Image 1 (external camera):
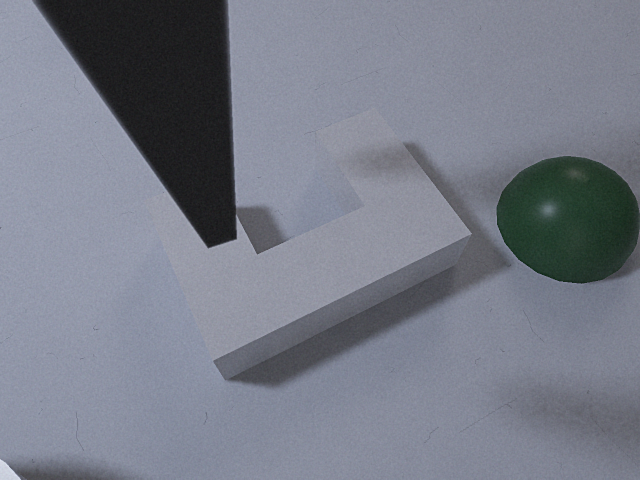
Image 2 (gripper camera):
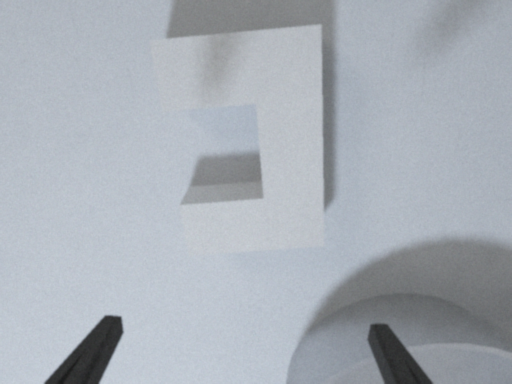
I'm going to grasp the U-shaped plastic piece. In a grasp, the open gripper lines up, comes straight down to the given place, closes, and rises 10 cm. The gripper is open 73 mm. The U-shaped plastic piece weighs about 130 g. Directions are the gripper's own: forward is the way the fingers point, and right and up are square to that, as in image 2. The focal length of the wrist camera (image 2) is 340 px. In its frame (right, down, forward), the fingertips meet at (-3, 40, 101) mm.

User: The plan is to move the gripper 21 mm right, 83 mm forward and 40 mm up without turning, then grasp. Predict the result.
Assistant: It's held firmly, and lifts cleanly.

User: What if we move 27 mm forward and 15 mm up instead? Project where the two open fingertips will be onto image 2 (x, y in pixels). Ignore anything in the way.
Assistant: (146, 234) and (352, 241)

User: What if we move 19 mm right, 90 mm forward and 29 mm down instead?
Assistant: (218, 250) and (344, 254)

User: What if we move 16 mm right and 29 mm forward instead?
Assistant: (193, 269) and (386, 275)
